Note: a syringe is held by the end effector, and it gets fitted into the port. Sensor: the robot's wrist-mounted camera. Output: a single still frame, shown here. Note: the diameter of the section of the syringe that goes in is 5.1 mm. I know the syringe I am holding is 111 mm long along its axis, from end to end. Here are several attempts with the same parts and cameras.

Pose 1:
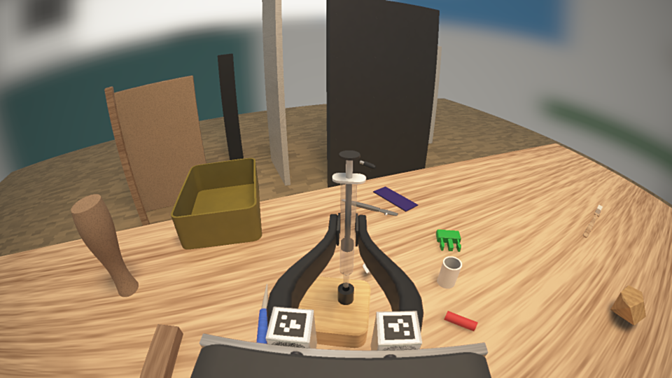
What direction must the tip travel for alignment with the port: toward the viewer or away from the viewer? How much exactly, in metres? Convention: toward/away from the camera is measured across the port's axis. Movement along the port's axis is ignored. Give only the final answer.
0.000 m
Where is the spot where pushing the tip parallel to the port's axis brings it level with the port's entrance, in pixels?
(345, 288)
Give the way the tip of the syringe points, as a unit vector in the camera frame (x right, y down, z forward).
[0.00, 0.87, 0.49]
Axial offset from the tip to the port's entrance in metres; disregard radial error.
0.004 m

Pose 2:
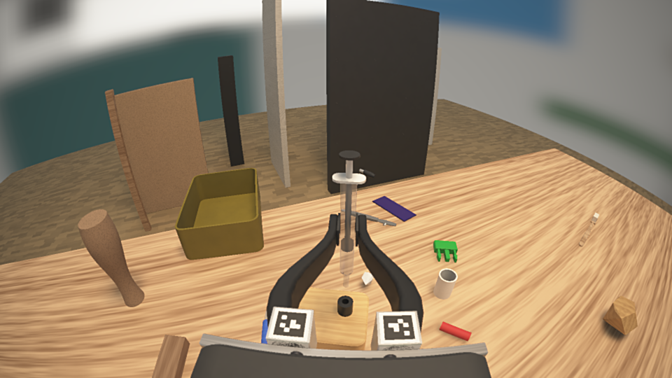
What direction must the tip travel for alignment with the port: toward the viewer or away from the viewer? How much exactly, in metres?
0.000 m
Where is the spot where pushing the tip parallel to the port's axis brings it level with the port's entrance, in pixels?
(345, 301)
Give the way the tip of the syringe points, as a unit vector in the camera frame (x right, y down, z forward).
[0.00, 0.87, 0.49]
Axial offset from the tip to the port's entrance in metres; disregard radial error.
0.020 m

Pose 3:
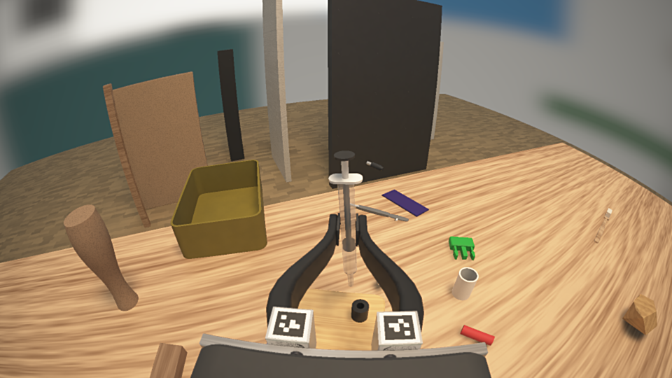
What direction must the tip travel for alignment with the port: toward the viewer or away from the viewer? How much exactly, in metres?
toward, 0.018 m
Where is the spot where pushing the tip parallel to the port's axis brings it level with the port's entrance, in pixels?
(350, 287)
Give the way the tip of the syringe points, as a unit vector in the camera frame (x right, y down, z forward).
[0.06, 0.87, 0.50]
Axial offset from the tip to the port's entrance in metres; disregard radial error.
0.003 m

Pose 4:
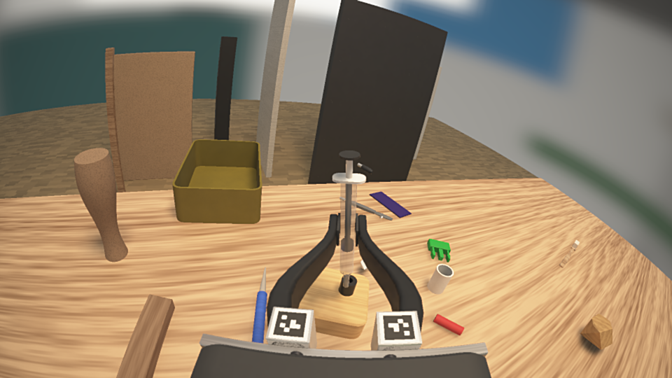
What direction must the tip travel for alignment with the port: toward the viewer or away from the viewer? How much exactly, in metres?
away, 0.010 m
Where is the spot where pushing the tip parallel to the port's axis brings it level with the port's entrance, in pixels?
(345, 288)
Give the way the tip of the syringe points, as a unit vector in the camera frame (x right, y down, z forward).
[0.00, 0.87, 0.49]
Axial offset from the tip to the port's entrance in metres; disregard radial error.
0.003 m

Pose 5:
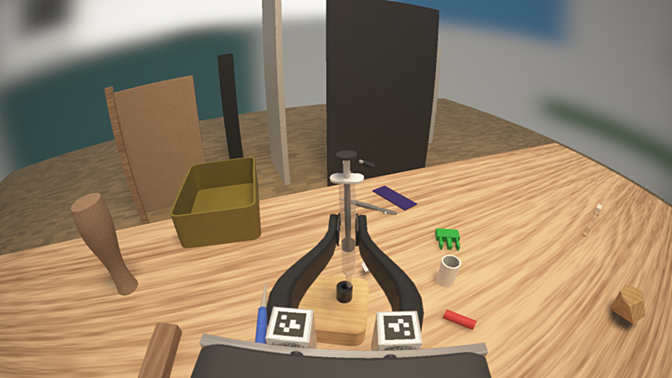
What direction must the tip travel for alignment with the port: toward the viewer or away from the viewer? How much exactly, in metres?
away, 0.001 m
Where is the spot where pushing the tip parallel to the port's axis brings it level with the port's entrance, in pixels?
(348, 287)
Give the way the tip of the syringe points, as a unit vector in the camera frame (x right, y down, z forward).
[0.03, 0.87, 0.49]
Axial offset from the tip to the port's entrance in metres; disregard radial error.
0.003 m

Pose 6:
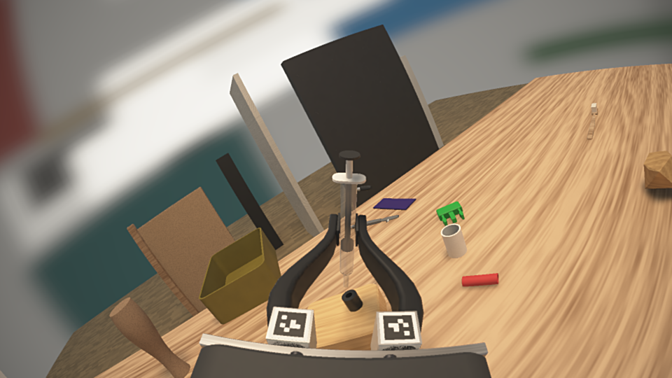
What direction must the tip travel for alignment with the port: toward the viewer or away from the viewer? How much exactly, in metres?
away, 0.001 m
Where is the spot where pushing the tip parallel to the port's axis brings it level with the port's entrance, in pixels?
(351, 294)
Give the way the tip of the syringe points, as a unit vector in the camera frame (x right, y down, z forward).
[0.00, 0.87, 0.49]
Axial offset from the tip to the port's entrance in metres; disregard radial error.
0.010 m

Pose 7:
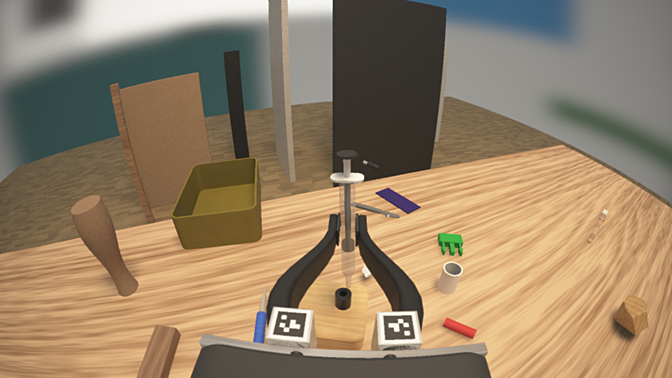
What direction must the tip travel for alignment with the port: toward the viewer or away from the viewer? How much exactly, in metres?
toward, 0.003 m
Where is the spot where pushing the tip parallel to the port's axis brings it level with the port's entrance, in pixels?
(348, 290)
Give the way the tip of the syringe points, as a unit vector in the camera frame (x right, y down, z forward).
[0.03, 0.88, 0.47]
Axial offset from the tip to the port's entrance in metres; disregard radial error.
0.005 m

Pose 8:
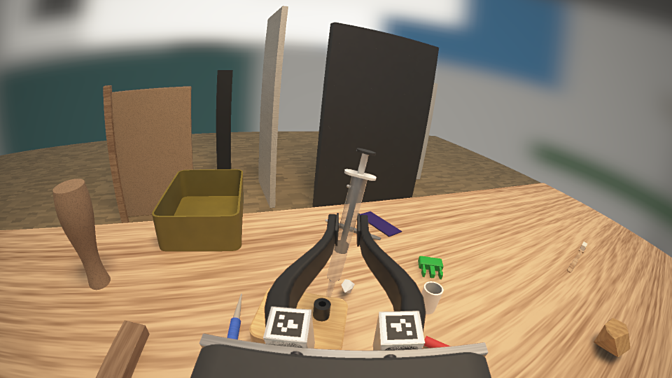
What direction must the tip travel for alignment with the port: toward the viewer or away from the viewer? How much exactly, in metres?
0.000 m
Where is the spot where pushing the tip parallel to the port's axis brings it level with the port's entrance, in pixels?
(327, 304)
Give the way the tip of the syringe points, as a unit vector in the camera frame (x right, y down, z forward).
[-0.22, 0.94, 0.27]
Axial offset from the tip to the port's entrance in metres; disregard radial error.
0.010 m
